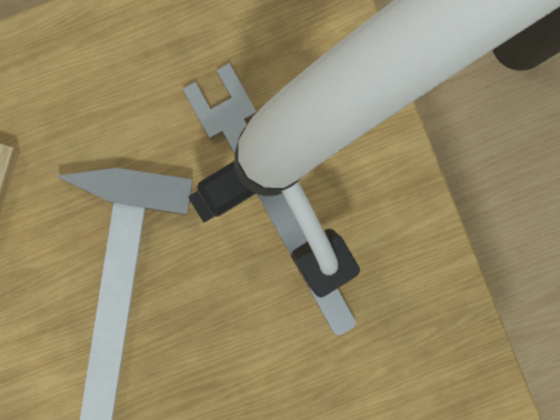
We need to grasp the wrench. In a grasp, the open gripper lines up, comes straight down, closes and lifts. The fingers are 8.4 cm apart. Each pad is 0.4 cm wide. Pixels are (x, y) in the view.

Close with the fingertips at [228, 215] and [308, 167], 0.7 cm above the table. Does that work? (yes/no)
yes
